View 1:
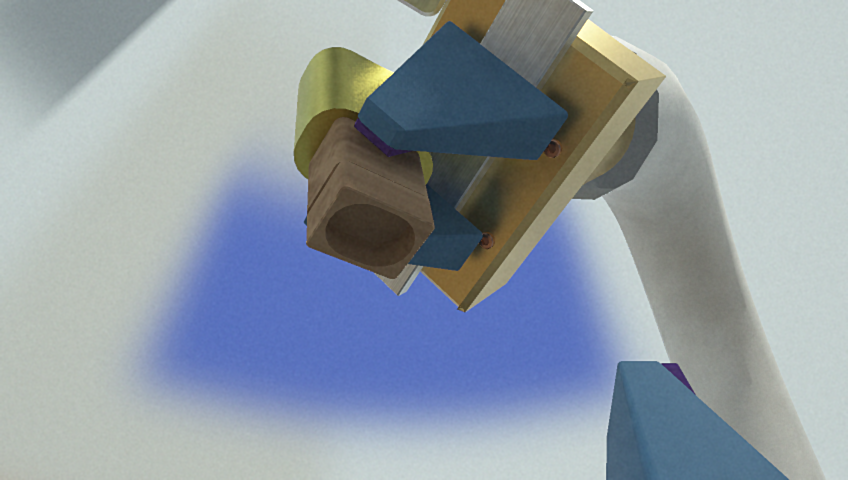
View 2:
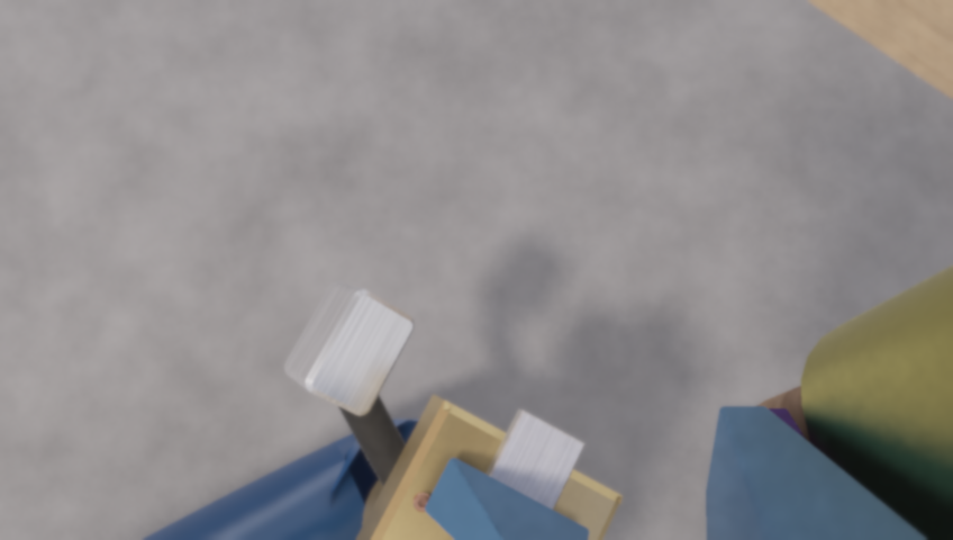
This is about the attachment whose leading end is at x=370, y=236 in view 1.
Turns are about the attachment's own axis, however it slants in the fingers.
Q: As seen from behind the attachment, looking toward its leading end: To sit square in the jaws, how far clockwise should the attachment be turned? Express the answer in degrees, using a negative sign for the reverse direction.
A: 4
